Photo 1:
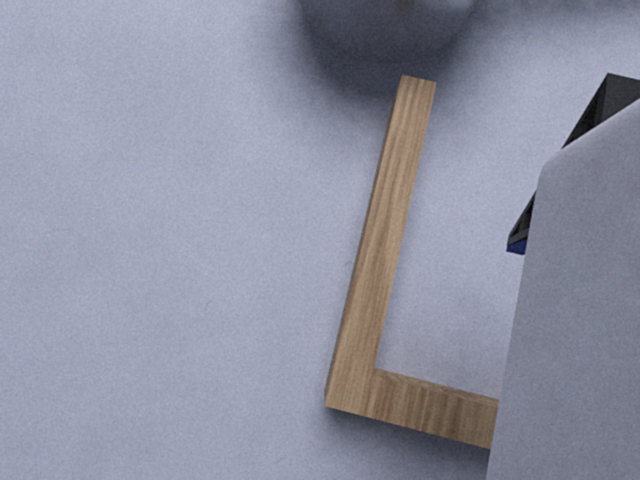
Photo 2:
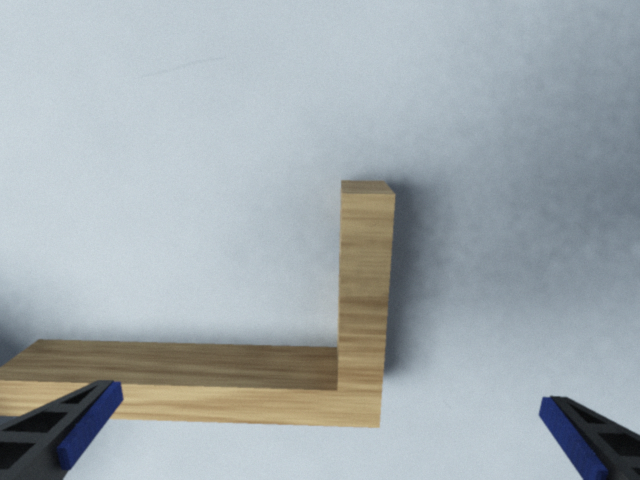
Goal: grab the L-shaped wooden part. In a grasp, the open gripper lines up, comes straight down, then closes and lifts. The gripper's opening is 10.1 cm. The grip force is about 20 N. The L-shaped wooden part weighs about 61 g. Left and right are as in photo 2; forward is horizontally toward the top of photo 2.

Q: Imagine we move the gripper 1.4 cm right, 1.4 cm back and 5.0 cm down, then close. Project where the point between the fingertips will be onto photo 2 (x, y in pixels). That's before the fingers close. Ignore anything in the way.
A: (367, 337)

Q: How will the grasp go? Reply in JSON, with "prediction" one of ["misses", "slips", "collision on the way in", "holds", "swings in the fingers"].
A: {"prediction": "holds"}

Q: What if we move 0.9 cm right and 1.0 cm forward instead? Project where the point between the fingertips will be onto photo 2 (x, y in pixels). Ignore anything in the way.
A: (366, 362)

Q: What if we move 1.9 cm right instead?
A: (405, 399)

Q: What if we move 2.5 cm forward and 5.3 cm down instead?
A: (330, 237)

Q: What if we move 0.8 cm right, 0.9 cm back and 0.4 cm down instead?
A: (357, 418)
